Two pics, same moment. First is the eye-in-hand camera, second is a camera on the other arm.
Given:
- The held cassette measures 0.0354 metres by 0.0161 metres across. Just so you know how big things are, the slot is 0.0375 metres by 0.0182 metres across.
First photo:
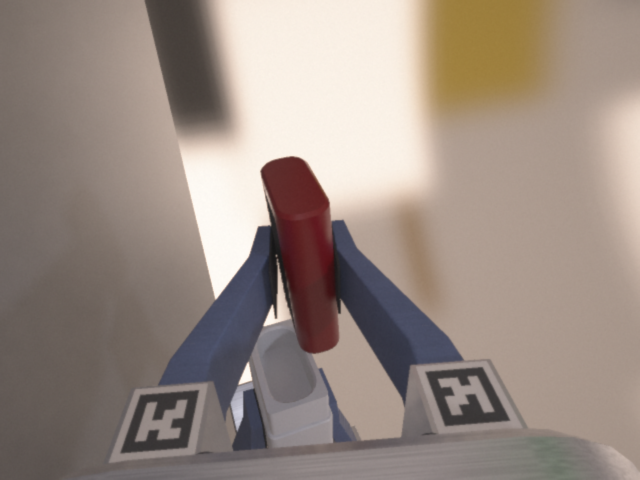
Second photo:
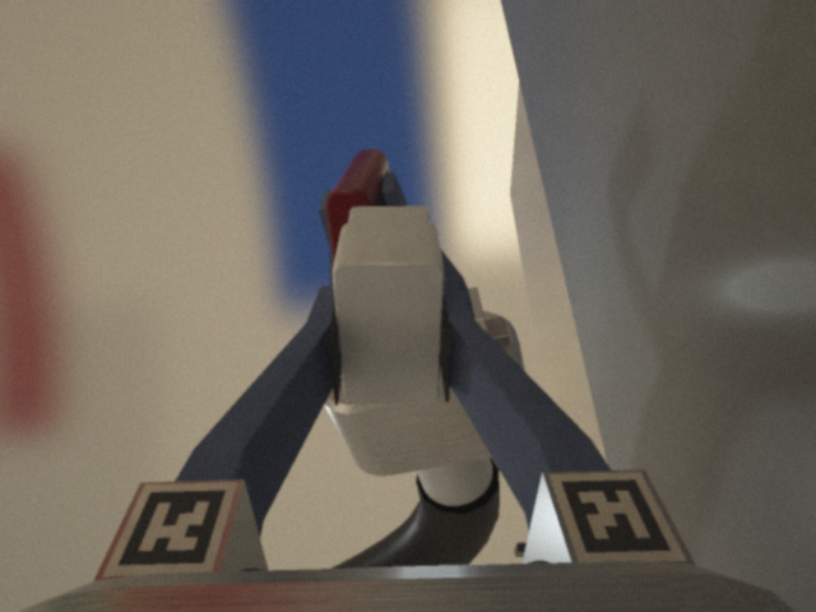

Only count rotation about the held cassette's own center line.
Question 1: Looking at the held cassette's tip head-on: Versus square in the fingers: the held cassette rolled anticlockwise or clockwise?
clockwise
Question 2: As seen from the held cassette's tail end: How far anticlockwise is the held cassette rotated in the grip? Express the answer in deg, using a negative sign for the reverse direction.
+12
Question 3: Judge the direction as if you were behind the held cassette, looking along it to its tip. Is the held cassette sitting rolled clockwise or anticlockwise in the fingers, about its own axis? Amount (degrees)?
12° anticlockwise
